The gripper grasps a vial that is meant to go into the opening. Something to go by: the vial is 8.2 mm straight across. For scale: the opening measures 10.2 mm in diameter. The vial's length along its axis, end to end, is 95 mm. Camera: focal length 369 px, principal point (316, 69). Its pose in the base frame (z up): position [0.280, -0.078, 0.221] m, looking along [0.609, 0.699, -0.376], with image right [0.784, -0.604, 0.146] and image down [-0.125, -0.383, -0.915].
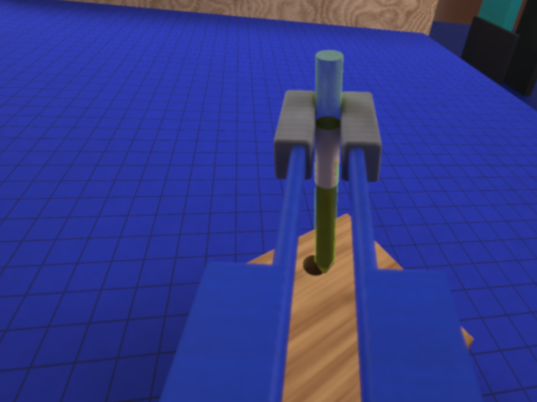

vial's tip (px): (324, 271)
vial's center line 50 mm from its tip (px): (326, 174)
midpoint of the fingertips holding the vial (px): (328, 107)
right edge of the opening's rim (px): (326, 268)
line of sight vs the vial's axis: 36°
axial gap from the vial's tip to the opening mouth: 4.9 mm
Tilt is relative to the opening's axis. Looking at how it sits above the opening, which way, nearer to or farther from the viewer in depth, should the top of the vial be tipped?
Away from the viewer
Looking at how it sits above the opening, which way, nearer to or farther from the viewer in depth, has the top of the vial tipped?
Toward the viewer
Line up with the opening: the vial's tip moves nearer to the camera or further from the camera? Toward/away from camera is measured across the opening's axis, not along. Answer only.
further
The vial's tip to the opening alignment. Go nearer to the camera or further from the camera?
further
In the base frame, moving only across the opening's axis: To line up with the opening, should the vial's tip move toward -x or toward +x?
+x
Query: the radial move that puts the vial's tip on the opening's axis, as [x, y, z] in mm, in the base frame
[1.2, 7.2, 0.0]
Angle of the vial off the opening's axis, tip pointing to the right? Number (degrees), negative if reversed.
+7
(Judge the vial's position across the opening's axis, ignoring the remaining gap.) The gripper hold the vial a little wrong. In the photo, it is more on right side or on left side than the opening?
Right side
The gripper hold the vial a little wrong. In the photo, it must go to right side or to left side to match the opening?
Left side
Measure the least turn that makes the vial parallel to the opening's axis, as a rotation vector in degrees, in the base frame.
[3, 8, 0]
